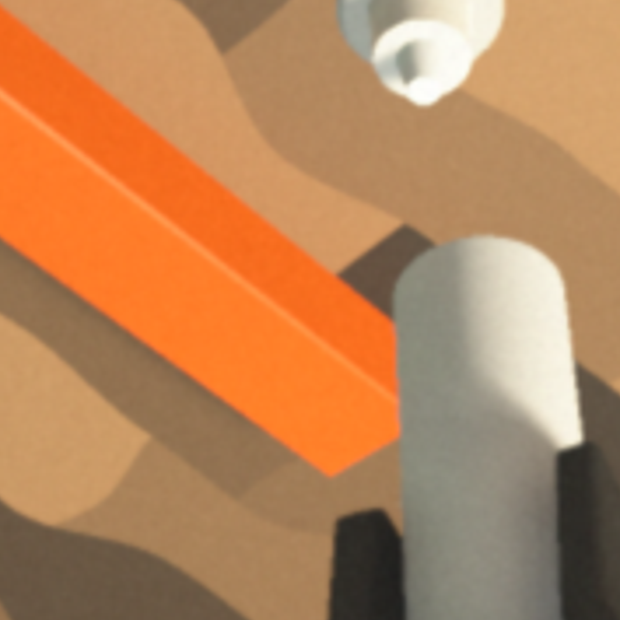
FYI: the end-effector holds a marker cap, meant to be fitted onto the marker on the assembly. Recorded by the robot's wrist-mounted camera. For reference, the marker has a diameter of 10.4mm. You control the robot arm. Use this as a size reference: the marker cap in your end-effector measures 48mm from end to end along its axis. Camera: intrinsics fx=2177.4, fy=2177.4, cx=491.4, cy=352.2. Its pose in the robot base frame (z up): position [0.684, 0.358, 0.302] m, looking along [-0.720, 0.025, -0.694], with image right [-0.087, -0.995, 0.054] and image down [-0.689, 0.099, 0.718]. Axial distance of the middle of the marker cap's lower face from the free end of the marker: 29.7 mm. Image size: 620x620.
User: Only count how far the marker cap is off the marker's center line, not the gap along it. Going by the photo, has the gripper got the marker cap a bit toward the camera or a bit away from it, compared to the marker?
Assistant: A bit toward the camera, 1.5 mm.
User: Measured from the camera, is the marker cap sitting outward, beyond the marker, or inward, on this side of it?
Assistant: Inward
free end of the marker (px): [424, 91]
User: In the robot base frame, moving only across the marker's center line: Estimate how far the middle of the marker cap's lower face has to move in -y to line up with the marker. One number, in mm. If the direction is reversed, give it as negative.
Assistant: -3.8
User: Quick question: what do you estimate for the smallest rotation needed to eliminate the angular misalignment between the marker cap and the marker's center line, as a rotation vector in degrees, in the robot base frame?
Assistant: [0, 0, 0]
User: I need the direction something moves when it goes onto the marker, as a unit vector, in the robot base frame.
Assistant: [0.00, 0.00, -1.00]
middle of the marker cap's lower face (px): [478, 296]
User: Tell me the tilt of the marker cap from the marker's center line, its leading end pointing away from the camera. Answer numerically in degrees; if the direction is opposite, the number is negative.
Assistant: 0
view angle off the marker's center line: 39°
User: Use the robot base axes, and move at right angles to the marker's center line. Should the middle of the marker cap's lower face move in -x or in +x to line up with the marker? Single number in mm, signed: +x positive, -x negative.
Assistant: -1.3
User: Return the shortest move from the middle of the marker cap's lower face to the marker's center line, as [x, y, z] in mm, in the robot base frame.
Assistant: [-1.3, 3.8, 0.0]
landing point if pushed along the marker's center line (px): [462, 76]
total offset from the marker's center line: 4.1 mm
